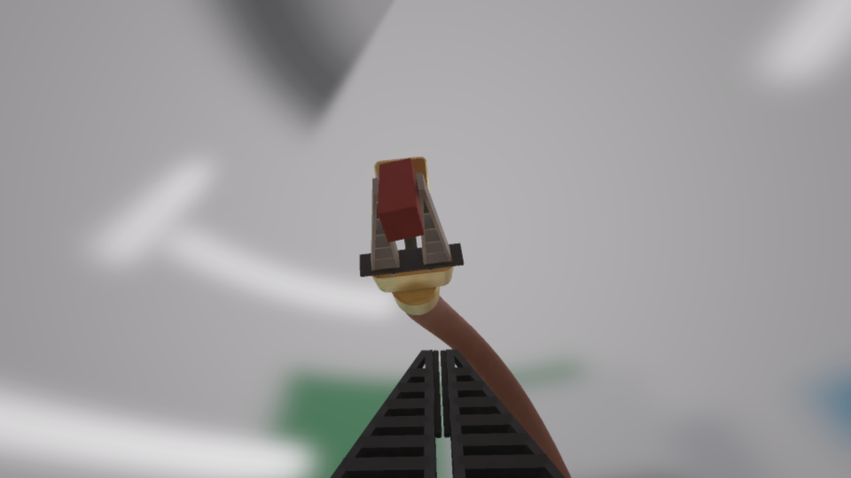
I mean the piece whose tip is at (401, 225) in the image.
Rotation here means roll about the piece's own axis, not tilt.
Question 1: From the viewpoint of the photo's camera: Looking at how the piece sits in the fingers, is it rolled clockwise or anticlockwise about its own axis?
Anticlockwise
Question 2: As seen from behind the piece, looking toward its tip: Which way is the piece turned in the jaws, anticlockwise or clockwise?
Clockwise
